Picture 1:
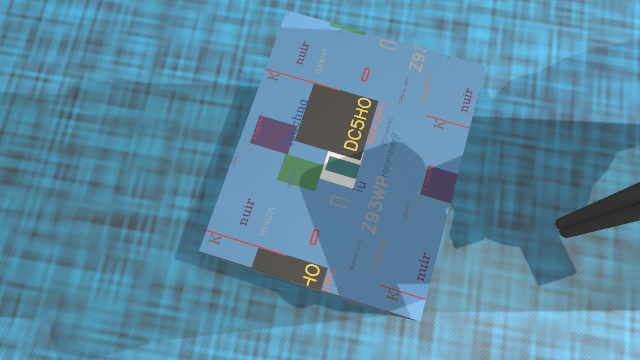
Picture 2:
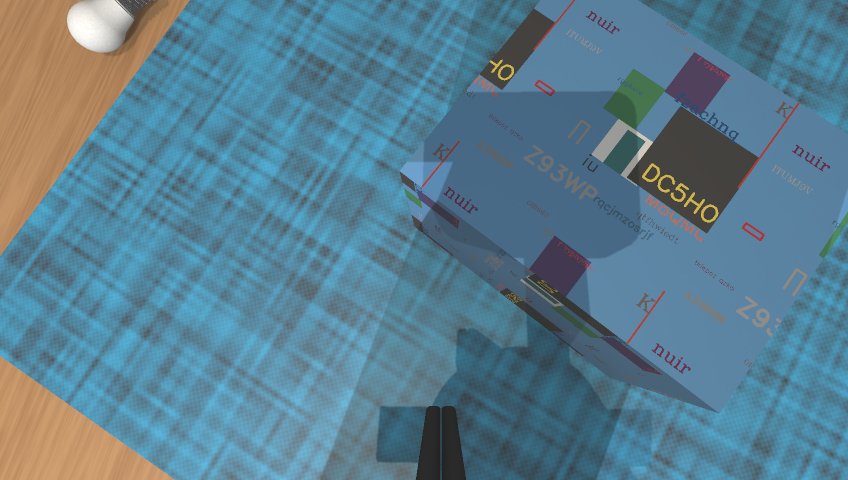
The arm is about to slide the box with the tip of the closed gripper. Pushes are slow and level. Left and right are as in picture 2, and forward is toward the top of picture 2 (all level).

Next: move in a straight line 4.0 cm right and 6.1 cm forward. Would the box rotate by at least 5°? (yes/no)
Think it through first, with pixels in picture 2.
The push goes from (440, 423) to (575, 204).
In picture 2, it goes mostly up.
The center of mass is at (594, 201). Projected to the push's height, it's at (627, 175).
The push's line passes left of the center of mass.
Pushing up, left of the center of mass, turns it clockwise.
Answer: yes
